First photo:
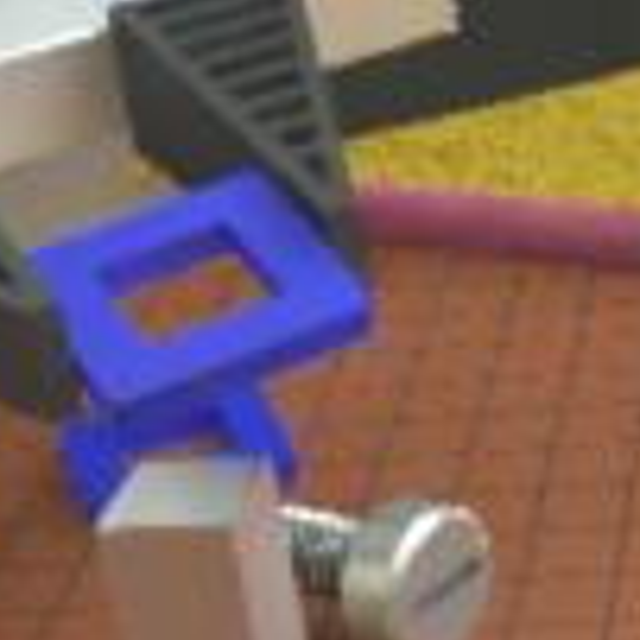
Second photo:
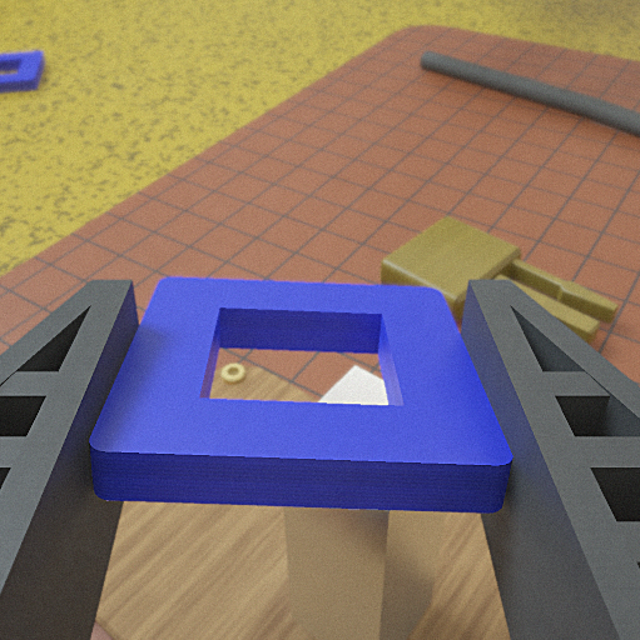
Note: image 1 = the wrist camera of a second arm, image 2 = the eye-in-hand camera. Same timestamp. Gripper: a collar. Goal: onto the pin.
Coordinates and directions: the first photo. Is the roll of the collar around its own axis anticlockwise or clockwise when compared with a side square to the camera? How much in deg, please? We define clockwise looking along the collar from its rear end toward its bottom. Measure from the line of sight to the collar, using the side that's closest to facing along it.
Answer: 17° anticlockwise

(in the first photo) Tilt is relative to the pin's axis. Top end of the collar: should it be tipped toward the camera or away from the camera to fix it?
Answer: away

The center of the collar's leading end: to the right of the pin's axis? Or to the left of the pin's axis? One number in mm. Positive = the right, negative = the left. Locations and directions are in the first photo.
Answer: 4.6

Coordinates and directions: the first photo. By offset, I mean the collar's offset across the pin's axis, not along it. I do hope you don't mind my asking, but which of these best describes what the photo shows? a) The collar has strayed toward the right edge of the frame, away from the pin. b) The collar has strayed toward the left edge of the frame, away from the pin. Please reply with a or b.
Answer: a

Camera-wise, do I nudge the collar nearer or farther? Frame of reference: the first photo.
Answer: nearer

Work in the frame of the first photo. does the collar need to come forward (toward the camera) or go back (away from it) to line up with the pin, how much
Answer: forward, 10.0 mm
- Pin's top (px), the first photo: [184, 492]
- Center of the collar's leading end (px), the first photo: [195, 314]
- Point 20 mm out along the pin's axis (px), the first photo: [147, 313]
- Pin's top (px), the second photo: [370, 431]
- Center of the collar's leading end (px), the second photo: [299, 394]
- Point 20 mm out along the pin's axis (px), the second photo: [377, 287]
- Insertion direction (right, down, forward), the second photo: [0.03, 0.79, 0.62]
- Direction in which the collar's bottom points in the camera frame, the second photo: [-0.05, 0.91, 0.40]
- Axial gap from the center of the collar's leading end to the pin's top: 14.9 mm
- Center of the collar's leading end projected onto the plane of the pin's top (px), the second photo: [303, 497]
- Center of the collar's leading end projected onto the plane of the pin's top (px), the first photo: [220, 442]

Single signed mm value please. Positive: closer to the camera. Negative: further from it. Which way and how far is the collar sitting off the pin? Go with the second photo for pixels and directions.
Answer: 8.6

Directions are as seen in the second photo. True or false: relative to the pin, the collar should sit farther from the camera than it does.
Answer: True
